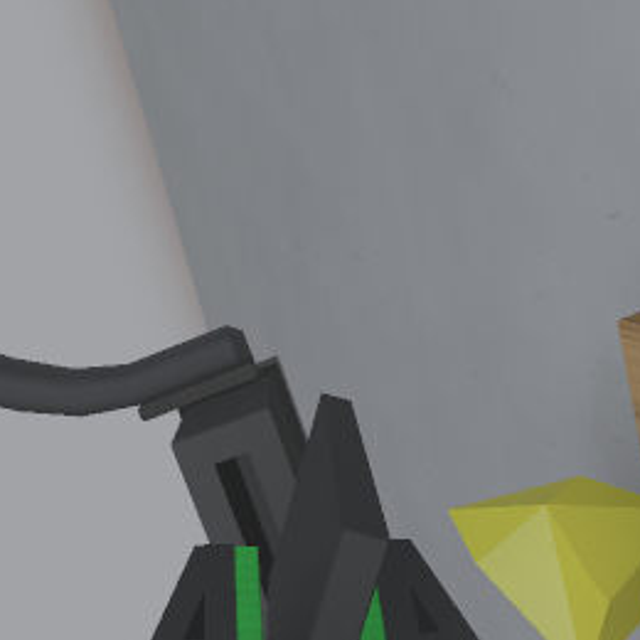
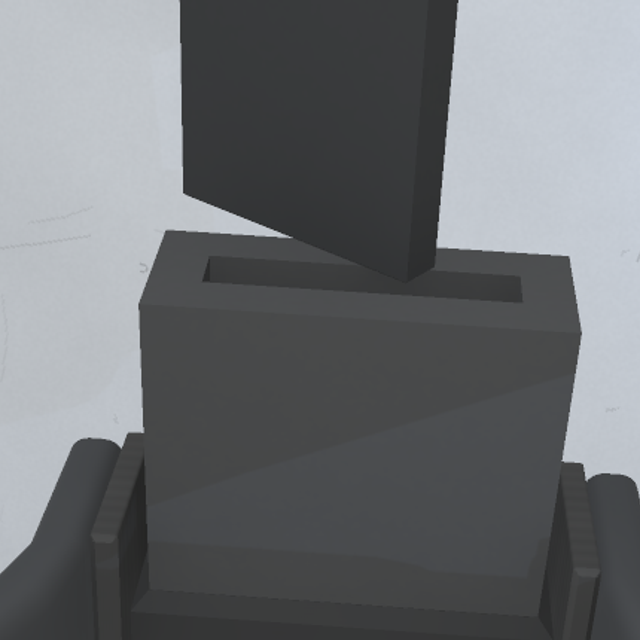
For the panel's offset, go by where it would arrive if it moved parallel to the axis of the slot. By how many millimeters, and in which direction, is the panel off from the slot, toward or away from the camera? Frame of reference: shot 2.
8.2 mm away from the camera
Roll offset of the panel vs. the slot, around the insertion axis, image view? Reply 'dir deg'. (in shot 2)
cw 36
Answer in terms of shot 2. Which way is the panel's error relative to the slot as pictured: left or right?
Left
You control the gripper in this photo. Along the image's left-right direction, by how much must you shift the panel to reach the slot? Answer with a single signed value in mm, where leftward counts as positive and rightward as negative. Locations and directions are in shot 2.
-5.1 mm
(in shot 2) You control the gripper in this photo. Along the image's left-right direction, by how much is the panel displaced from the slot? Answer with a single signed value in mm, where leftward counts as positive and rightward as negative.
+5.1 mm
